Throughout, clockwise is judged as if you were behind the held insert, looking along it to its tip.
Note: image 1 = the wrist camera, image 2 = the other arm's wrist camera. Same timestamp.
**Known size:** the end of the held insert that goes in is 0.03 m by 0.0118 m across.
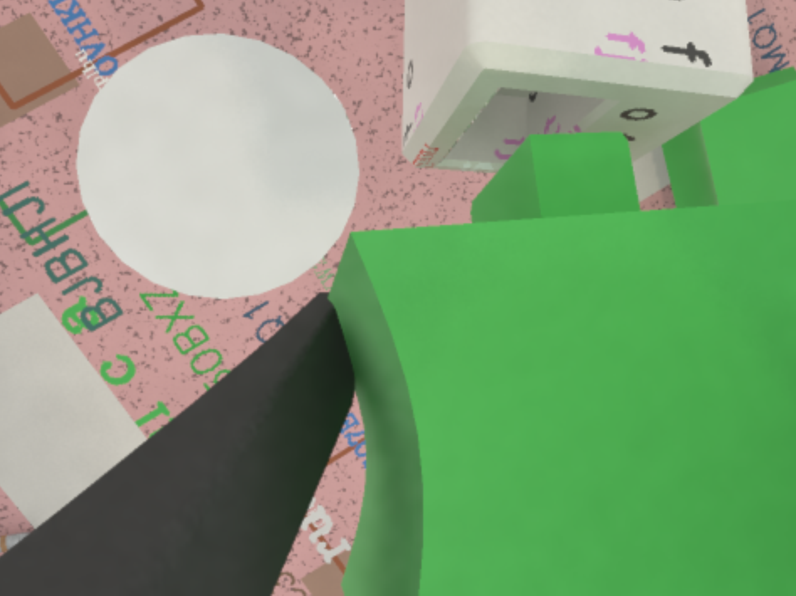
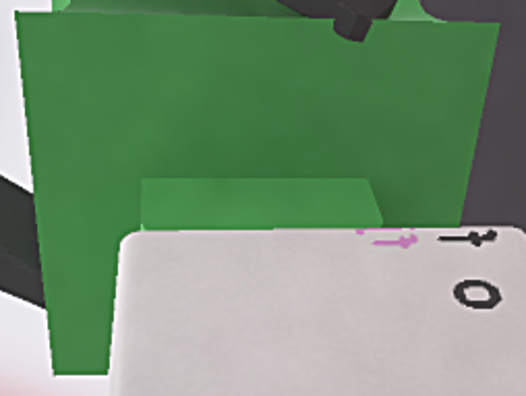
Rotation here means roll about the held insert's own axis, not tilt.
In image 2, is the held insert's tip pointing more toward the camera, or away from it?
Toward
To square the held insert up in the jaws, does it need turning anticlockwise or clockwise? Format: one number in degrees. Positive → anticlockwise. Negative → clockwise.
17
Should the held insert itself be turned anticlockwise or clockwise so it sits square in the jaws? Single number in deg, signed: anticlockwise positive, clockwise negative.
17
